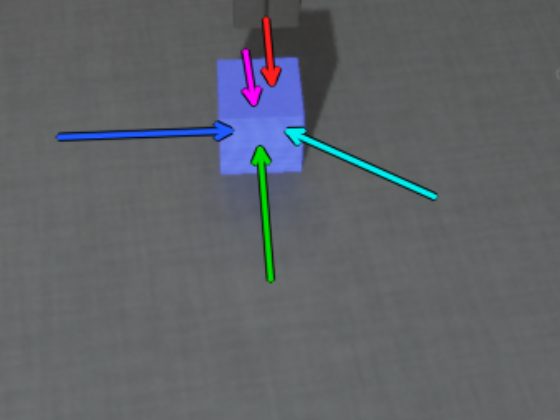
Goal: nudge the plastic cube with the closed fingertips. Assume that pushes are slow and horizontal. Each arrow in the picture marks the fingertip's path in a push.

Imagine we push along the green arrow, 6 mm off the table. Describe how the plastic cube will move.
It slides along with almost no turn.
